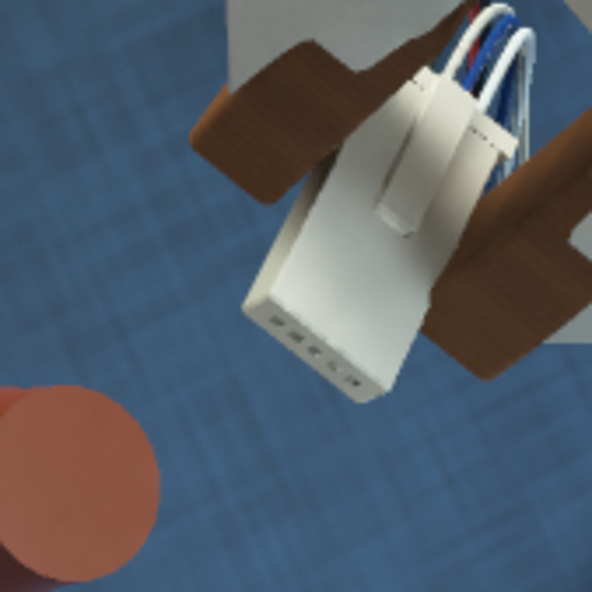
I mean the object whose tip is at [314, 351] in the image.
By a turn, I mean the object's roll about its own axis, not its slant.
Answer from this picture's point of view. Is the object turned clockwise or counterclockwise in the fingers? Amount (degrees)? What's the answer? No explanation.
8° clockwise
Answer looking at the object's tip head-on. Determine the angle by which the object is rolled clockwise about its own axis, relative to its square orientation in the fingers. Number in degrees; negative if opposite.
+8
